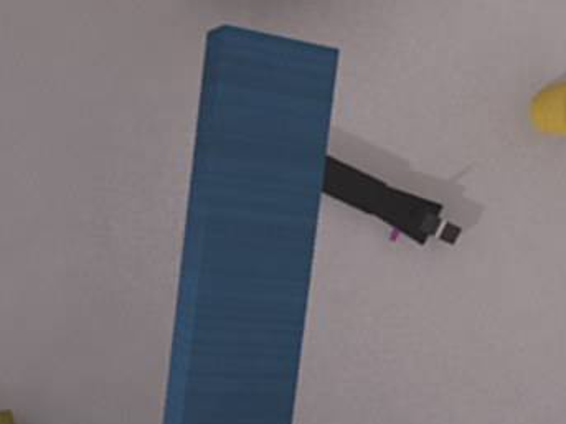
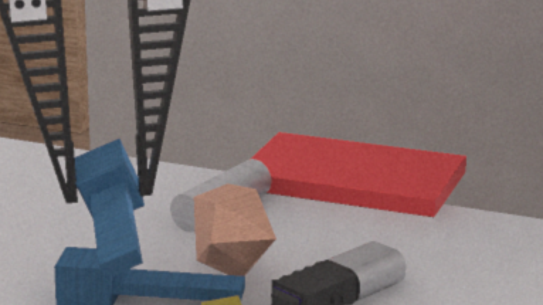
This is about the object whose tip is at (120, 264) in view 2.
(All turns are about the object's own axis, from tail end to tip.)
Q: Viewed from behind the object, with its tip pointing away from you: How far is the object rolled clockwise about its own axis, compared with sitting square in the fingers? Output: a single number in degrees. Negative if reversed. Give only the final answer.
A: +22

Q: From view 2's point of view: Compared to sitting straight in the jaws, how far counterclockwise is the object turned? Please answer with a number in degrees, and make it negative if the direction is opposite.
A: +22

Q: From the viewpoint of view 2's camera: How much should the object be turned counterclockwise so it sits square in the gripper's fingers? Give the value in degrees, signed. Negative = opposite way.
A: -22

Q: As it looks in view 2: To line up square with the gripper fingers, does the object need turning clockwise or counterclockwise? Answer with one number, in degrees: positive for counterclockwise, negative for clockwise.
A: -22
